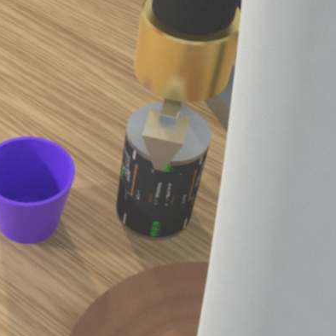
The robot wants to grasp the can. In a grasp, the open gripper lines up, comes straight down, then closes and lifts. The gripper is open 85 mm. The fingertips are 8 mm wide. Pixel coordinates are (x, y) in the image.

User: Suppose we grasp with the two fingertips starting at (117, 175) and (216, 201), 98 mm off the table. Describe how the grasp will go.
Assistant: The fingers miss it, and close on air.
